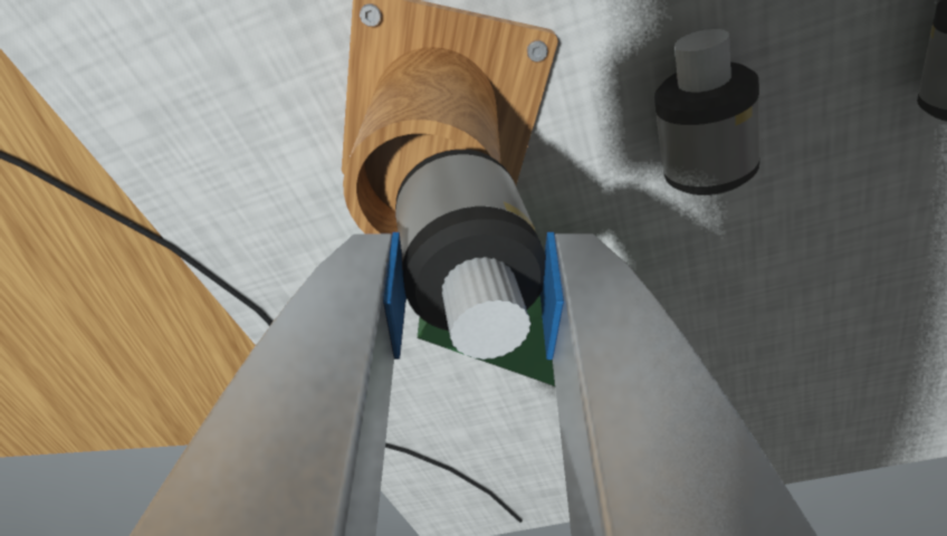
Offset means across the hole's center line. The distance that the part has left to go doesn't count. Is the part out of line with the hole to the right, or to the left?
right

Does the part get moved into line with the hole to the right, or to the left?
left

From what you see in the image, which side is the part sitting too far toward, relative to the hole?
The right

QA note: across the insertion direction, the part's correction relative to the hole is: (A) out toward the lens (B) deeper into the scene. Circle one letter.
B

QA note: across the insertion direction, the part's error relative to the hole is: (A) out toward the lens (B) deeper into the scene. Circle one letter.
A

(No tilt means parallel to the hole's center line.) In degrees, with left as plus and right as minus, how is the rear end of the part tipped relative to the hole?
-9°

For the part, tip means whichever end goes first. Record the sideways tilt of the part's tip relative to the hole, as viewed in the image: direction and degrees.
Left, 9°

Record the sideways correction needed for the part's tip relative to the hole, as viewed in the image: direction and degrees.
Right, 9°
